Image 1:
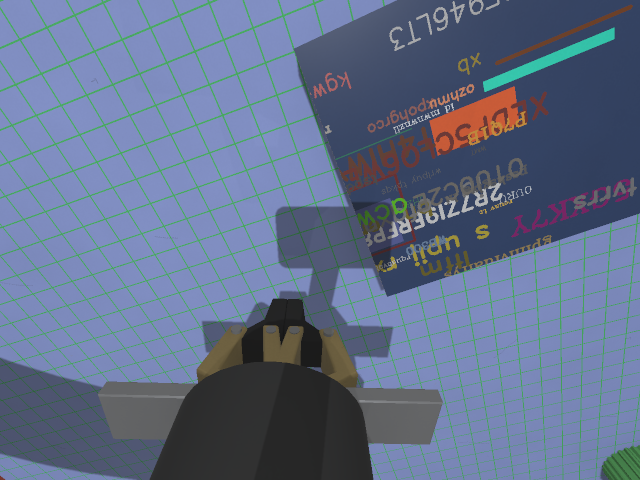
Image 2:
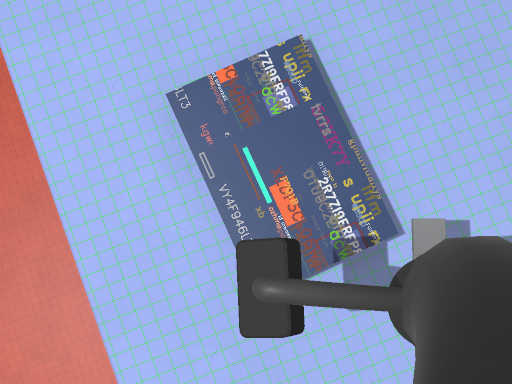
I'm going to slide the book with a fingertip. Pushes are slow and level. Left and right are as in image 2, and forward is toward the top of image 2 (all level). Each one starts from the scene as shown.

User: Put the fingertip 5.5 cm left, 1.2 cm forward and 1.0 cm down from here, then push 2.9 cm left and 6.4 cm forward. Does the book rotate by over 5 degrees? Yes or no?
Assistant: No

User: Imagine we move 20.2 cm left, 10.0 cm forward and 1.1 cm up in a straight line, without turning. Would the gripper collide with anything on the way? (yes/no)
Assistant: no

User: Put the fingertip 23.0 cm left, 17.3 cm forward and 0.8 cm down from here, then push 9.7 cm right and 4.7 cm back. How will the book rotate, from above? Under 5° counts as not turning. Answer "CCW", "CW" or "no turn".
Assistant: CW

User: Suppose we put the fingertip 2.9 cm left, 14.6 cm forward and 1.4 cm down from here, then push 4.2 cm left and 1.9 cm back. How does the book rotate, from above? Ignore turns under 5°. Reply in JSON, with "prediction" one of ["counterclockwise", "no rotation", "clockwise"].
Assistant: {"prediction": "no rotation"}

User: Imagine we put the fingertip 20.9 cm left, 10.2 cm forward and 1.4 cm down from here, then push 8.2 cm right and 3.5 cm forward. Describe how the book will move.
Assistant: It slides, and turns clockwise by about 25° (seen from above).

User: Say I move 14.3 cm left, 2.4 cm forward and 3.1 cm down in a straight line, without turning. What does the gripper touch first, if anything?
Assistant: The book
